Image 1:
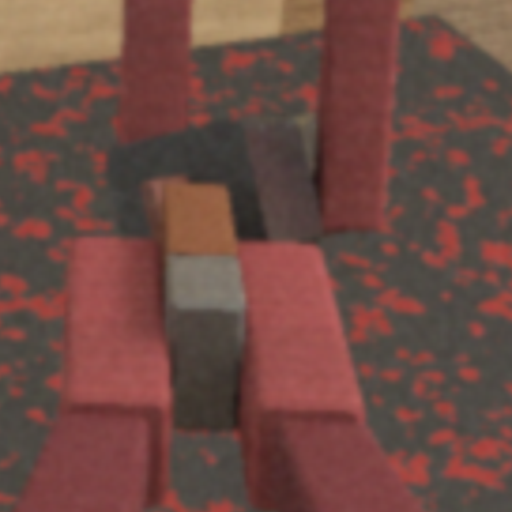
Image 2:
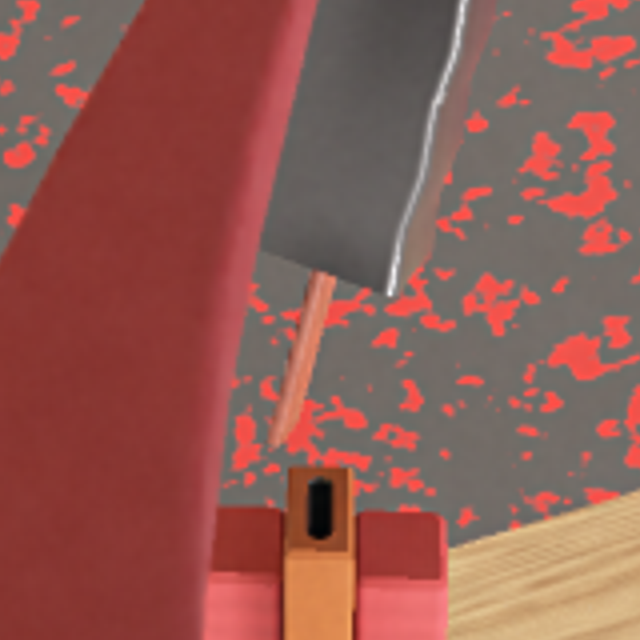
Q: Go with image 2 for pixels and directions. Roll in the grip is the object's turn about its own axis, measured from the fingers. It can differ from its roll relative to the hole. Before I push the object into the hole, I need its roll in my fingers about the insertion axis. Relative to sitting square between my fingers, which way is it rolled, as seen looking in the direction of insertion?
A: Clockwise
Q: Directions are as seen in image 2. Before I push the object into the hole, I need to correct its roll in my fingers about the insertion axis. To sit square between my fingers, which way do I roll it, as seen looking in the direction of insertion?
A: Counterclockwise
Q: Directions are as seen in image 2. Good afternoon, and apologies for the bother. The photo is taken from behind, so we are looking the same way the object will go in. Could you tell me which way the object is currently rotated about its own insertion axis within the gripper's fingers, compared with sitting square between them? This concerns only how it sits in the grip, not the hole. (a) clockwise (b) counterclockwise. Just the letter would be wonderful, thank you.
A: a
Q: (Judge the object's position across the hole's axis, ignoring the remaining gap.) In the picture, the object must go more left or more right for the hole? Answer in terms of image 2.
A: More right
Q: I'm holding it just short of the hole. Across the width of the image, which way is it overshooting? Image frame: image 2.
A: To the left.
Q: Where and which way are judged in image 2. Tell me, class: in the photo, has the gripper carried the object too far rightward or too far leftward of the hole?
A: It has carried it too far leftward.
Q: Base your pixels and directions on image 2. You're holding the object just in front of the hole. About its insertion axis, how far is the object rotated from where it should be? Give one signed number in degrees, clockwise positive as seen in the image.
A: +17°
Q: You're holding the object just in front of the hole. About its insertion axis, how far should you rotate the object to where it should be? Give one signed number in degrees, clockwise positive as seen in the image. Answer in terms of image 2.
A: -17°
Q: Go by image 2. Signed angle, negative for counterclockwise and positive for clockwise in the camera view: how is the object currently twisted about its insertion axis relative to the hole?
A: 17°
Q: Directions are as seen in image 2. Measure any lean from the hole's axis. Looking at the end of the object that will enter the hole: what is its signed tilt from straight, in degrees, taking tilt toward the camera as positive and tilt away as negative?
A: 16°
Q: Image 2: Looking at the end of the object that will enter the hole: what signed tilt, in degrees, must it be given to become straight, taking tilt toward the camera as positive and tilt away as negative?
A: -16°
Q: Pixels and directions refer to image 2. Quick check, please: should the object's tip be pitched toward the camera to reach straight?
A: No
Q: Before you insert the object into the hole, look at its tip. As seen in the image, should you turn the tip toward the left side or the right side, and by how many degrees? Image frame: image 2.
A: The right side, 14 degrees
